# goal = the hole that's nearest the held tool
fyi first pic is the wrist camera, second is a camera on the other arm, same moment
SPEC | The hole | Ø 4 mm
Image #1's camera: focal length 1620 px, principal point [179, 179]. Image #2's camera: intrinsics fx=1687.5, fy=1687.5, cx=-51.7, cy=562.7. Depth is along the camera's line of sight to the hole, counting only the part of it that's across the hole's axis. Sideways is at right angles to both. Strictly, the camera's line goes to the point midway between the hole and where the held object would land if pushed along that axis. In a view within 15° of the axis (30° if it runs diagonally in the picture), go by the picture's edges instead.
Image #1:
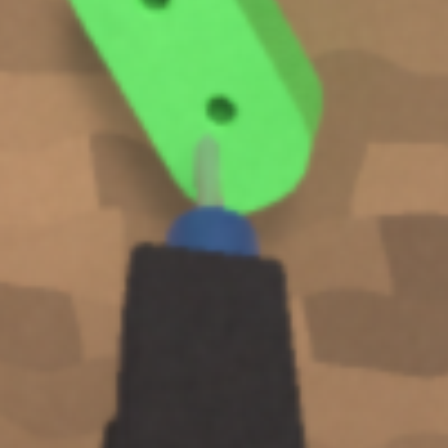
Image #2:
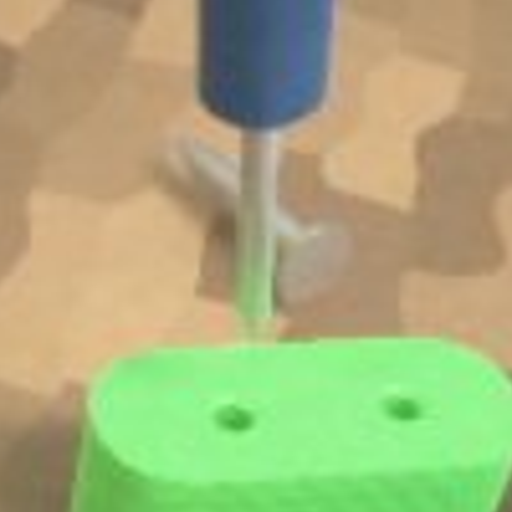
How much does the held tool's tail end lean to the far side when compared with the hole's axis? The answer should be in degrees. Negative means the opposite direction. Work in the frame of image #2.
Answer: -9
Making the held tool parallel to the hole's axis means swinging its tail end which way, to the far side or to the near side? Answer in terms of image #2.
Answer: far side
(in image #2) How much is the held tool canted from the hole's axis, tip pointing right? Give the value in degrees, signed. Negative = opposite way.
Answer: 8
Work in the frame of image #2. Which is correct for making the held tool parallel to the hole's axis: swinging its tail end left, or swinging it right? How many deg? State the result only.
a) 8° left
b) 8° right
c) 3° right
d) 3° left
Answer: b
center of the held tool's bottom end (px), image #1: [206, 133]
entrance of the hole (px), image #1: [219, 112]
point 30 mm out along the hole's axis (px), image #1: [182, 188]
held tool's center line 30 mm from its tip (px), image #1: [211, 246]
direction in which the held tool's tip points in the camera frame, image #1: [0.00, -0.45, 0.89]
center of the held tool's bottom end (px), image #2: [252, 340]
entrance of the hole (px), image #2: [234, 413]
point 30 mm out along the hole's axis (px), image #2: [296, 157]
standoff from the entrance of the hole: 9 mm
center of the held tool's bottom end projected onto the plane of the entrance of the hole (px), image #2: [235, 411]
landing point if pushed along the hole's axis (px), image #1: [217, 112]
